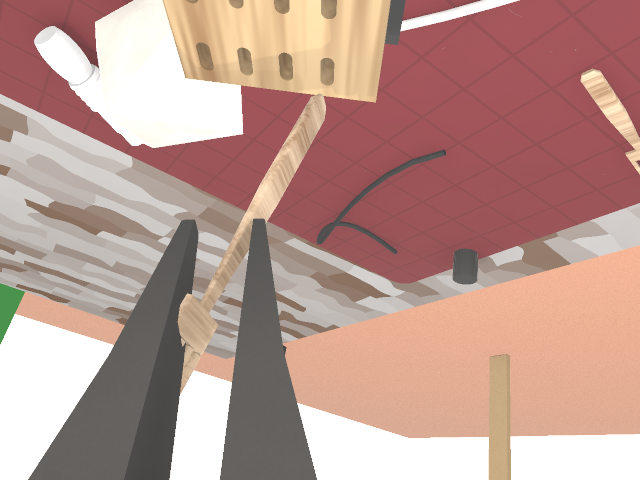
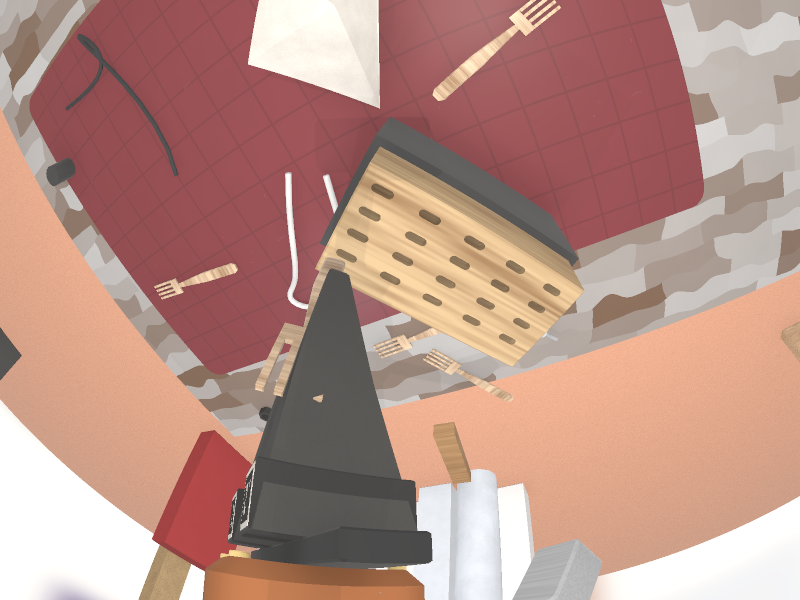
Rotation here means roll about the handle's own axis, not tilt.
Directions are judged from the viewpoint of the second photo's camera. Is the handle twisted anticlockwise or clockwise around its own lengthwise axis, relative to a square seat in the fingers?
Anticlockwise

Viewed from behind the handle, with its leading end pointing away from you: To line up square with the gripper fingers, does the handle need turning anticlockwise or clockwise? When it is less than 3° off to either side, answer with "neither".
Clockwise

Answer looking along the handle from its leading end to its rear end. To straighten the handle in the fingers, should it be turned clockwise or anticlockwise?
Anticlockwise
